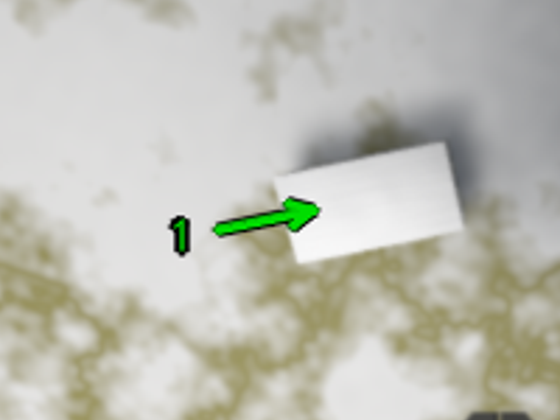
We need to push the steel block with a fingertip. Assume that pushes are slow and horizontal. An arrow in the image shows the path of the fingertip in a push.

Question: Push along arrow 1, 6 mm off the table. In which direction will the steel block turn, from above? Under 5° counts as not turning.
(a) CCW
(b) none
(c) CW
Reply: b

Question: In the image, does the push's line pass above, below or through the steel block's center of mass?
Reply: Through it

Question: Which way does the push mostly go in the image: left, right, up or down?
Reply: right

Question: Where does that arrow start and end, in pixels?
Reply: From [219, 229] to [312, 210]
